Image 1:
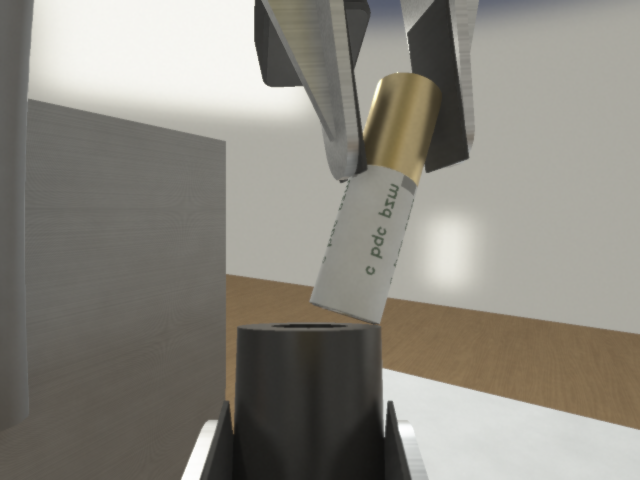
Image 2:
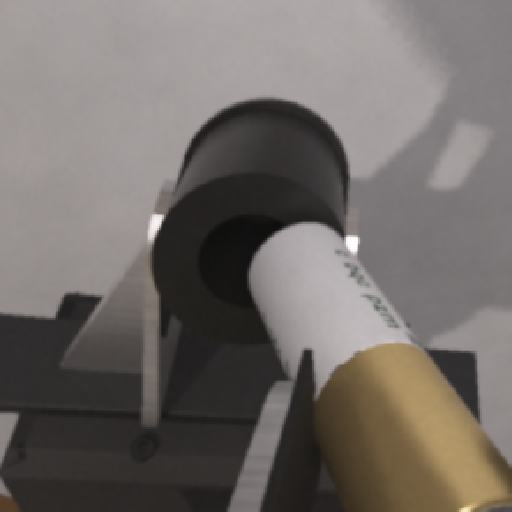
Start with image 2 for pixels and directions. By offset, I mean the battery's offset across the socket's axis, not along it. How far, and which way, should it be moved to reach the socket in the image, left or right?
6.7 mm left

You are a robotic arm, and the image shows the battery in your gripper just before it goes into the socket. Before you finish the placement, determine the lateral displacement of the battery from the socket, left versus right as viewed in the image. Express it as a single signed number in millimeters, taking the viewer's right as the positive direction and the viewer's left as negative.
+6.7 mm

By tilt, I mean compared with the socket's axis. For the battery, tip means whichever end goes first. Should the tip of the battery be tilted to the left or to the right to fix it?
The tip should be tilted to the right.
